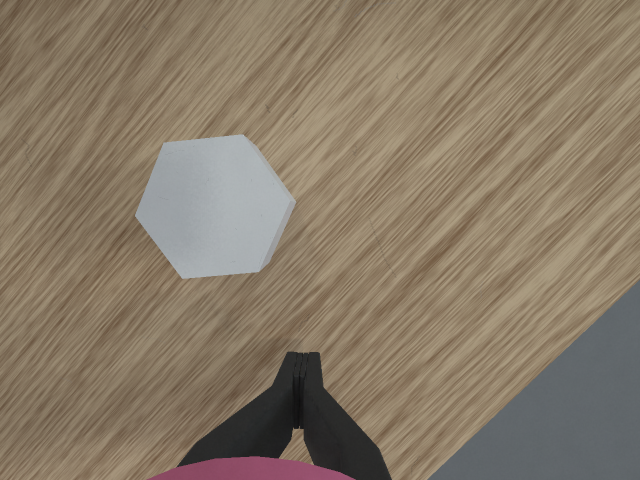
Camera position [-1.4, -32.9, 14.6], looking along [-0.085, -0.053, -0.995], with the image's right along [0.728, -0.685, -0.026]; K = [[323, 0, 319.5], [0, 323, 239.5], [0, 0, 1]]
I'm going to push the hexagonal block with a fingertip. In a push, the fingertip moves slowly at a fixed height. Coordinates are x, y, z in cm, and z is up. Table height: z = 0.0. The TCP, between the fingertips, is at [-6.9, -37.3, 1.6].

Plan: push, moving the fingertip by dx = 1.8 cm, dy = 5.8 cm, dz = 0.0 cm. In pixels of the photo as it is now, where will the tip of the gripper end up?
[237, 246]

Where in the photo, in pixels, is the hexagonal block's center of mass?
[221, 208]

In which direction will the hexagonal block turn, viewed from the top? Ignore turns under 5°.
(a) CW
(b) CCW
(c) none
c
